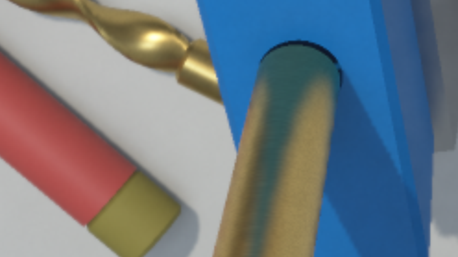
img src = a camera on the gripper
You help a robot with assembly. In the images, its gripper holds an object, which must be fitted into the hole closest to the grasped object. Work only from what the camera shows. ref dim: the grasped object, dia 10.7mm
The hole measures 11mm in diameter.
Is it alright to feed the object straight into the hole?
No. Shift the object 0.7 mm away from the viewer. Then push it straight in.
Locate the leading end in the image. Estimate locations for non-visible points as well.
(299, 75)
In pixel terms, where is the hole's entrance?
(300, 75)
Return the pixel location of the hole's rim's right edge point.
(342, 83)
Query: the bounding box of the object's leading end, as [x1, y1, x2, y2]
[266, 47, 332, 103]
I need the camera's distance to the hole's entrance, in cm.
19.2 cm
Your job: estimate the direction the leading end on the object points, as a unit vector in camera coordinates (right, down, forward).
[0.01, -0.54, 0.84]
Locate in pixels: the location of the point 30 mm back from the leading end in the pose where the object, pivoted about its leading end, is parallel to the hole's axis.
(272, 227)
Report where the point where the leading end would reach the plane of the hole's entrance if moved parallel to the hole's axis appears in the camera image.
(300, 71)
